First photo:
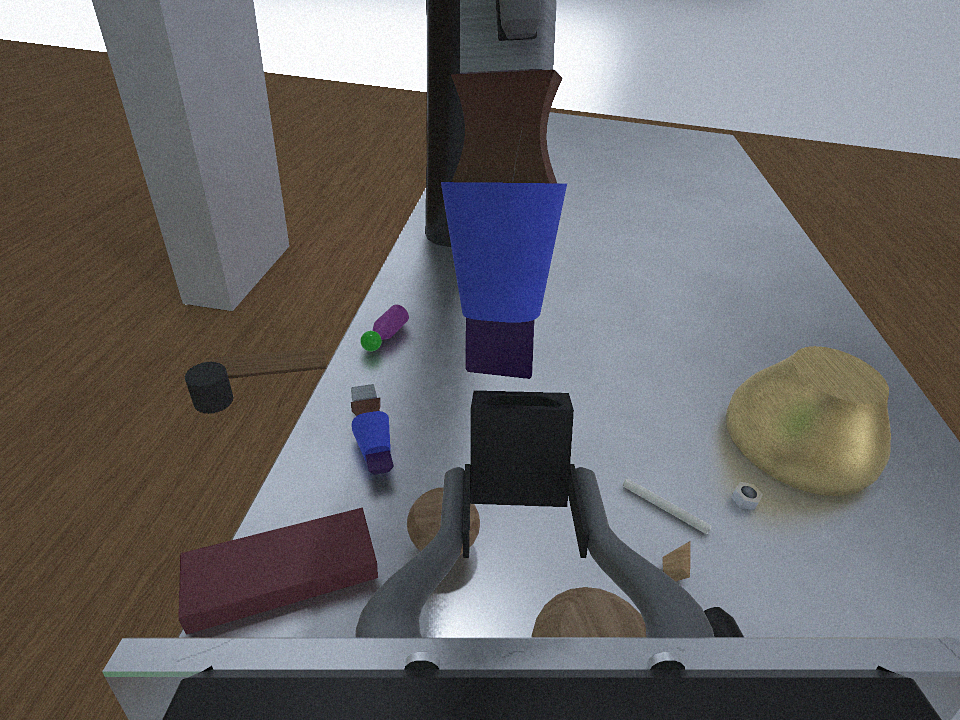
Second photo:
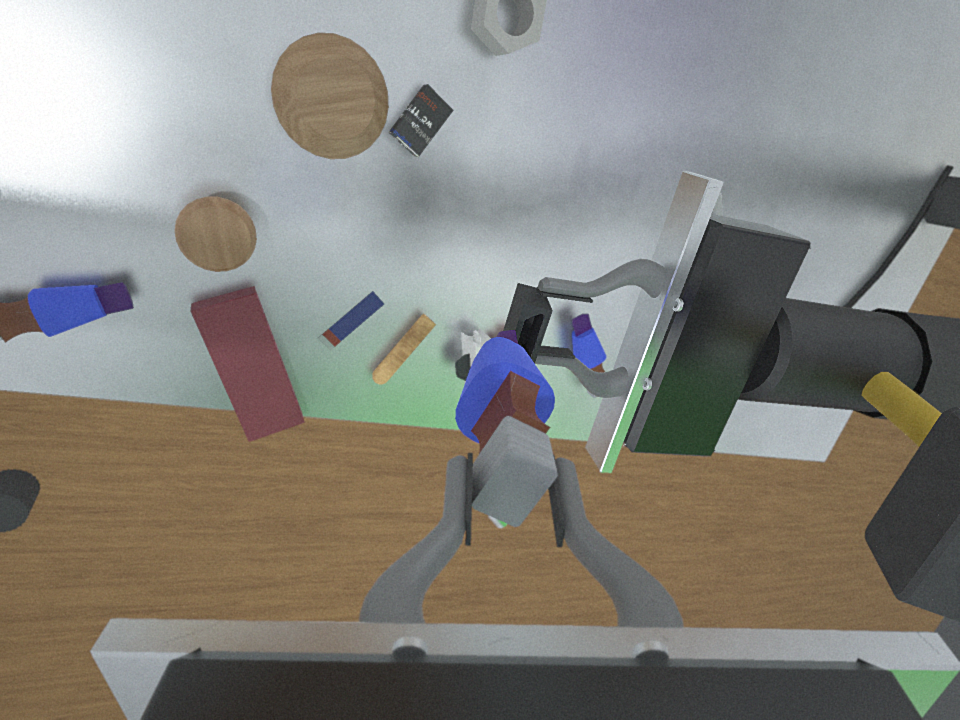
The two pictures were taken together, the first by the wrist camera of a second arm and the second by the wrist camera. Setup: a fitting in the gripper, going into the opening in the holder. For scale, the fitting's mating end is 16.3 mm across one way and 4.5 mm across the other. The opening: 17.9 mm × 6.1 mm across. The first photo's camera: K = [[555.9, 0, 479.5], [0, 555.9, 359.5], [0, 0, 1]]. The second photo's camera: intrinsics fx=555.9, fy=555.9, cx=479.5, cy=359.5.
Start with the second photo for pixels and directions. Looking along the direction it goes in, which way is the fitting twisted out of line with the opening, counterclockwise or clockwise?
It's twisted 15° clockwise out of line.
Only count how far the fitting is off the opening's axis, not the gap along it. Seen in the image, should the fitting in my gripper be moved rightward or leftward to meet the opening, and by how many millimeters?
Rightward, 11.1 mm
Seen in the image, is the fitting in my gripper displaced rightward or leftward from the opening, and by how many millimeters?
Leftward, 11.1 mm
